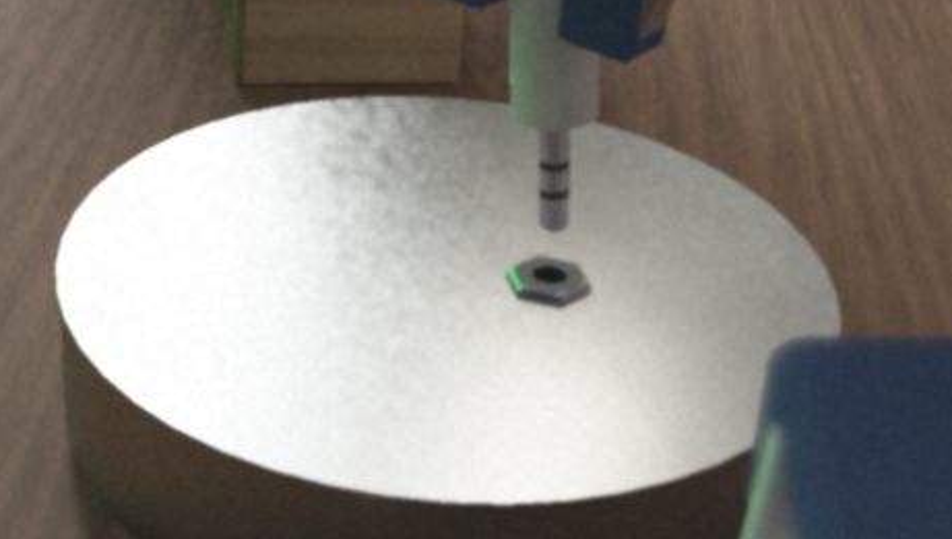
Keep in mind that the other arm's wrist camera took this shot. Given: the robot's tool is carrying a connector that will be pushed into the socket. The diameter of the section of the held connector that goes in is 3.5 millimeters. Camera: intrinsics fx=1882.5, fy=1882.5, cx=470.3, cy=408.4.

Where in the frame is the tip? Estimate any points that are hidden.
(554, 227)
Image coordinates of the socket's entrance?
(549, 275)
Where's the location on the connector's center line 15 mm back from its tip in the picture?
(554, 105)
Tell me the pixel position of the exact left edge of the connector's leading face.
(543, 227)
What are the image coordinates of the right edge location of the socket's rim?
(567, 277)
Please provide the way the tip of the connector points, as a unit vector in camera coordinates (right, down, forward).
[0.02, 0.86, 0.51]
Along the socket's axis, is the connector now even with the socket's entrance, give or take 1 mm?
no
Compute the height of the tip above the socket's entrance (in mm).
4.9
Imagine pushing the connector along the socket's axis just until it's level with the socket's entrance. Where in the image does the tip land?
(549, 263)
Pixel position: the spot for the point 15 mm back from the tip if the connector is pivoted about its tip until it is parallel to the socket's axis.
(568, 109)
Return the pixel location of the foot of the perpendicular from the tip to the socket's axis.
(553, 238)
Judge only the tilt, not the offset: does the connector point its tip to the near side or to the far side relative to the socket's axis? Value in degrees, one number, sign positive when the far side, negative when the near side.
-3
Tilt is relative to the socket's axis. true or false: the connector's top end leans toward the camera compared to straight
false
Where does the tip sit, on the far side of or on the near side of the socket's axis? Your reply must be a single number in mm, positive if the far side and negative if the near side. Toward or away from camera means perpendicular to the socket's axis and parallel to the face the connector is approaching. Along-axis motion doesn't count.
2.6
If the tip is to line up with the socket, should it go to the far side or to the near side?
near side
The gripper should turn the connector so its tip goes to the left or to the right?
So the tip goes to the left.
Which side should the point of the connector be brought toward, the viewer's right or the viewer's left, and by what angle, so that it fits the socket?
The viewer's left, 6°
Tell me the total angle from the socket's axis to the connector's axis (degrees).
7
